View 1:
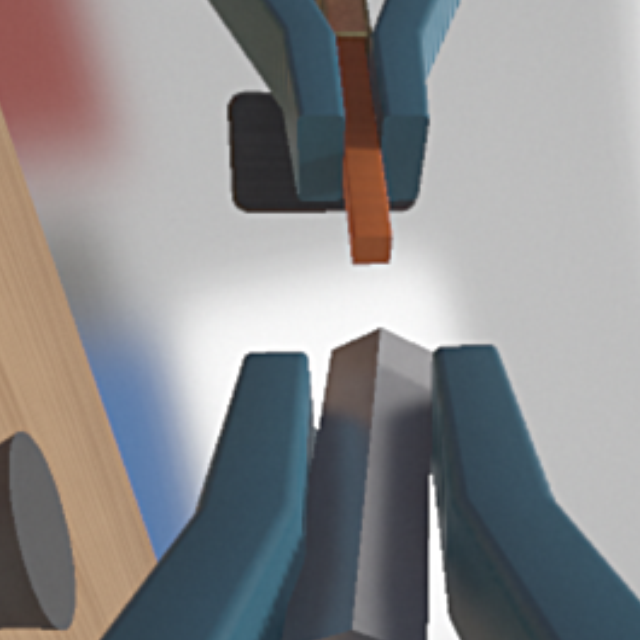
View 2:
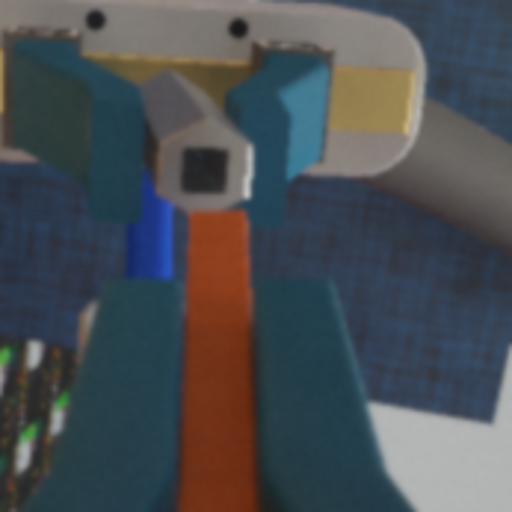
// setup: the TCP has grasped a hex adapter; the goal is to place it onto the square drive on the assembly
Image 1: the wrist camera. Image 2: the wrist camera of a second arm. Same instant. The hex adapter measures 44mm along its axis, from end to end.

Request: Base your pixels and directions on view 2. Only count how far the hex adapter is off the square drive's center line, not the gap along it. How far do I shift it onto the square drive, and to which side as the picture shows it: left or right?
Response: 1.8 mm to the right
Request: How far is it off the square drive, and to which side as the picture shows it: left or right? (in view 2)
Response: 1.8 mm to the left
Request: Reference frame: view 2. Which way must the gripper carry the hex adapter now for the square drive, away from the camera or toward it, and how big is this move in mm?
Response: Toward the camera, 8.0 mm.
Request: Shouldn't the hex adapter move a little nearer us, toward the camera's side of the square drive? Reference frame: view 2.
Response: Yes
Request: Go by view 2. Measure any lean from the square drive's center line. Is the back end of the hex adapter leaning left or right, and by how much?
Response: Left, 9°
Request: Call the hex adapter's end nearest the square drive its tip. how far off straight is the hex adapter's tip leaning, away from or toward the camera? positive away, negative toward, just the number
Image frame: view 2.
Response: -14°
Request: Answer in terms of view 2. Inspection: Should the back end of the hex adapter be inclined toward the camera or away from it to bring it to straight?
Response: The back end should be inclined 14° toward the camera.
